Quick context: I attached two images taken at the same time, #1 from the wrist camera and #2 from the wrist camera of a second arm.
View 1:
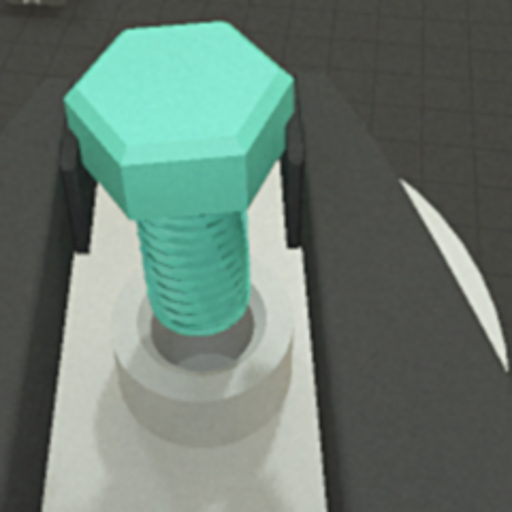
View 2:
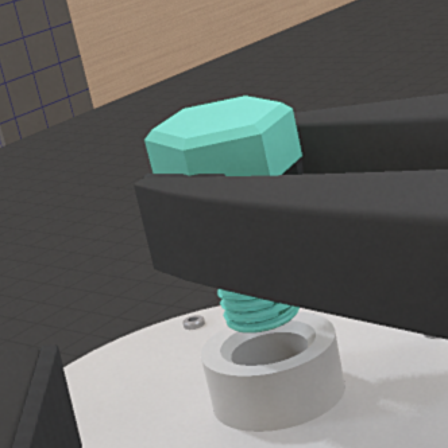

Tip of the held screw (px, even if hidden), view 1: (200, 294)
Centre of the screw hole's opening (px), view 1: (201, 317)
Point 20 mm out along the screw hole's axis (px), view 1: (195, 234)
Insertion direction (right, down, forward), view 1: [0.03, 0.78, 0.63]
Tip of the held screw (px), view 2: (263, 316)
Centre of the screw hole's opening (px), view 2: (268, 342)
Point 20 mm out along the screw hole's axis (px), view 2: (249, 254)
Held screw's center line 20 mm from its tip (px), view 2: (242, 227)
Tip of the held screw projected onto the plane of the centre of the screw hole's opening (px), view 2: (268, 342)
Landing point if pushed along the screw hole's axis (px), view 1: (201, 318)

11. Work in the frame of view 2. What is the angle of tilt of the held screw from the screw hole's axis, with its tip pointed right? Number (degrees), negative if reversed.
+1

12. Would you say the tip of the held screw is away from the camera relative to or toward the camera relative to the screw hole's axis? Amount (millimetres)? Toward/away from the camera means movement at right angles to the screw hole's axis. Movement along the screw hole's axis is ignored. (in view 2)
0.1 mm toward

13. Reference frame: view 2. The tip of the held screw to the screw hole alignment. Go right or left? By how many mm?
0.1 mm left

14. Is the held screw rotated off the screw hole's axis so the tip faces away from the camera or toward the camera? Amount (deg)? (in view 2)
0°
